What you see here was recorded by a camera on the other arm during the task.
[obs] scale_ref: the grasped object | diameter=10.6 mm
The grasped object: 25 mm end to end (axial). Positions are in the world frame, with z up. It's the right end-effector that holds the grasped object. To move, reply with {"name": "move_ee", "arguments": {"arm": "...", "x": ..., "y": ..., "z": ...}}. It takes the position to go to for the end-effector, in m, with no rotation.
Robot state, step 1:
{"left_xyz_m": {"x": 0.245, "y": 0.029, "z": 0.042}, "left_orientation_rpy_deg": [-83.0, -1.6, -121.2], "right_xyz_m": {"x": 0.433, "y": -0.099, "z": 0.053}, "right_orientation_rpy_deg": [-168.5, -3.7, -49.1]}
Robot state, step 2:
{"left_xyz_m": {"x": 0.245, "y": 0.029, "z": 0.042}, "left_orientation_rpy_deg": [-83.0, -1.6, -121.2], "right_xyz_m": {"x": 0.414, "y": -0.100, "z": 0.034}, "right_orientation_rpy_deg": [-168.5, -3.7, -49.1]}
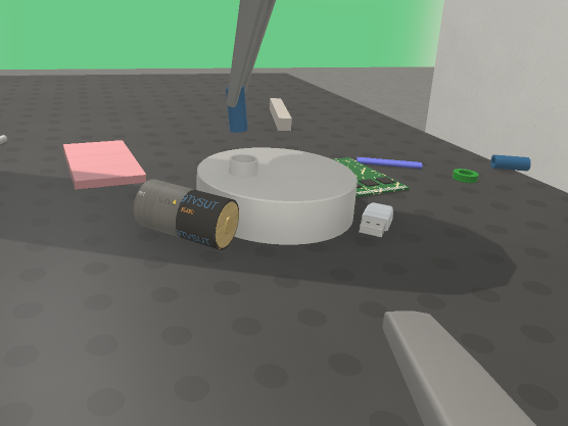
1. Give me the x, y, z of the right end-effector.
{"x": 0.414, "y": -0.100, "z": 0.034}
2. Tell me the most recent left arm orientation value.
[-83.0, -1.6, -121.2]
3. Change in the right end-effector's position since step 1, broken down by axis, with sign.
{"x": -0.019, "y": -0.001, "z": -0.019}
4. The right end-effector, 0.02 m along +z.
{"name": "move_ee", "arguments": {"arm": "right", "x": 0.414, "y": -0.100, "z": 0.054}}
